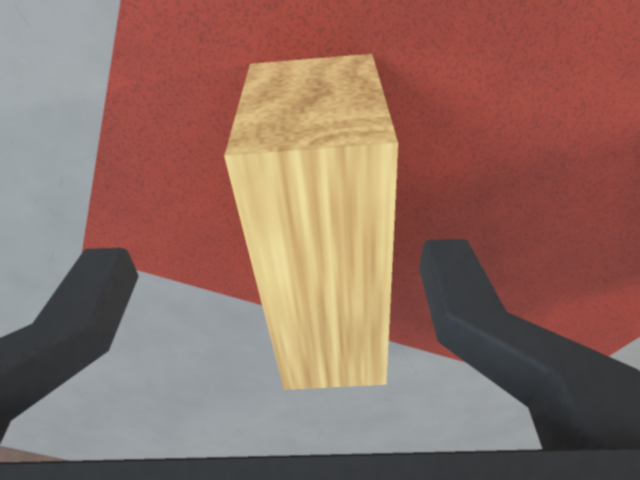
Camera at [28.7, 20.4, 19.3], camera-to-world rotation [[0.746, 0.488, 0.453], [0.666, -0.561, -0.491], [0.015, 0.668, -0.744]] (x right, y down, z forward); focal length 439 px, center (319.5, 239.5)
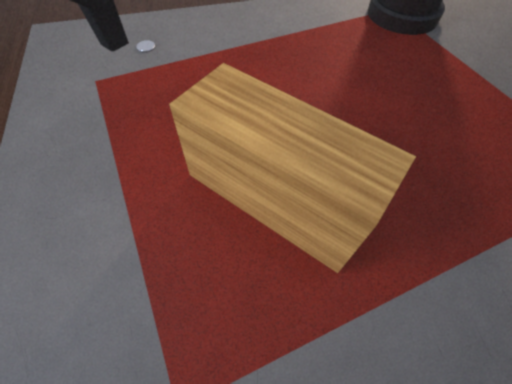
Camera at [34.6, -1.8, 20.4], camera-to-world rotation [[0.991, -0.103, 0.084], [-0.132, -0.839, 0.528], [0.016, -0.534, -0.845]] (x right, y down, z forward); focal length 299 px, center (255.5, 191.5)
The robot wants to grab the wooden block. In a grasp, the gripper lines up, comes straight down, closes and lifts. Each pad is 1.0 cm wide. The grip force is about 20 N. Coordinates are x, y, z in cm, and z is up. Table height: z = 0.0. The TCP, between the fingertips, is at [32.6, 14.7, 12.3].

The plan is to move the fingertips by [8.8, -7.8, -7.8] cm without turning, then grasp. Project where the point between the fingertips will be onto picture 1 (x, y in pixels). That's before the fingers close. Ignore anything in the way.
[325, 312]

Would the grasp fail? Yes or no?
No

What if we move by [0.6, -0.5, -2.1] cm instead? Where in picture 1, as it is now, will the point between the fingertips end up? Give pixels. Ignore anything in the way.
[289, 225]

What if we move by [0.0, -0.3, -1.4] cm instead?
[272, 226]

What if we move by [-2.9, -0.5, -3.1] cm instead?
[180, 127]

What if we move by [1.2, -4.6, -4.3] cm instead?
[230, 261]

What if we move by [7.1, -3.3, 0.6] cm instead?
[386, 430]

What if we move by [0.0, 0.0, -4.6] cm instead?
[286, 152]

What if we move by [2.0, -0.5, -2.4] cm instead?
[327, 243]

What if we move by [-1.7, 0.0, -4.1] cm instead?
[238, 127]
